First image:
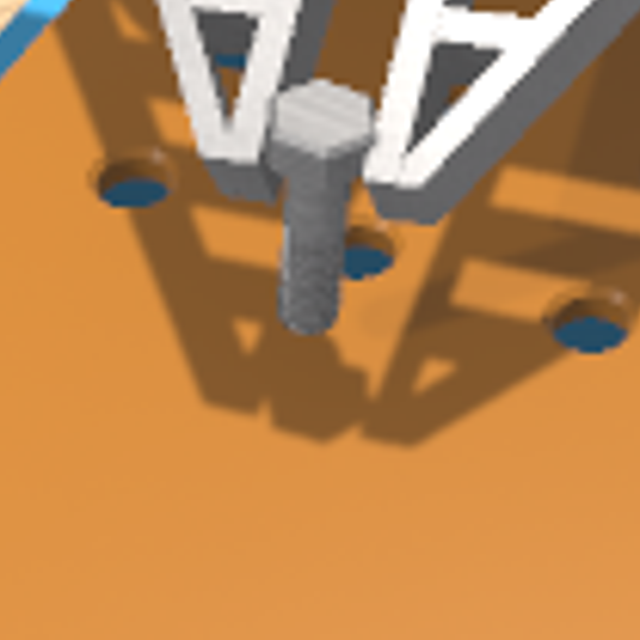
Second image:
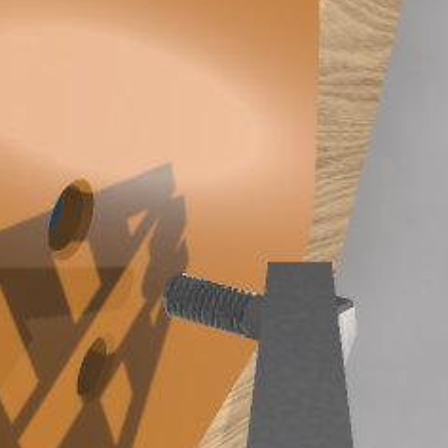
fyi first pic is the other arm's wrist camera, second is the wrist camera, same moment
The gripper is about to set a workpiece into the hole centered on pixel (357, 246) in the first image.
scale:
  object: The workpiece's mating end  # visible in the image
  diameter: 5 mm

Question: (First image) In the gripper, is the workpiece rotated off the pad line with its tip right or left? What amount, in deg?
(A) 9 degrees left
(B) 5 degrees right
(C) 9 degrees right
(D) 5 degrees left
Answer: A

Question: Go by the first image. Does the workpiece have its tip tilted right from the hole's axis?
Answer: No

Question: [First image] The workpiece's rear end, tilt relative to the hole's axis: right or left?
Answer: Right

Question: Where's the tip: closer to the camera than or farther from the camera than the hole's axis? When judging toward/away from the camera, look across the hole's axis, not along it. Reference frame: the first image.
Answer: Closer

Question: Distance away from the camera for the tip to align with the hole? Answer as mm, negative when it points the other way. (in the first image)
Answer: 11
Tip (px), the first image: (307, 314)
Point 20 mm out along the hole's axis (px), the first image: (344, 53)
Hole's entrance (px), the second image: (96, 368)
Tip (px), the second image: (173, 293)
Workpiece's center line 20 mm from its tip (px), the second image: (338, 339)
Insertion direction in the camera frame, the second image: [-0.92, -0.27, 0.27]
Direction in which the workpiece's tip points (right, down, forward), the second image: [-0.90, -0.22, 0.38]
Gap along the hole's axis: 3 mm
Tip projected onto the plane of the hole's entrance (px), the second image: (148, 285)
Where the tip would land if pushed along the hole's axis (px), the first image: (310, 343)
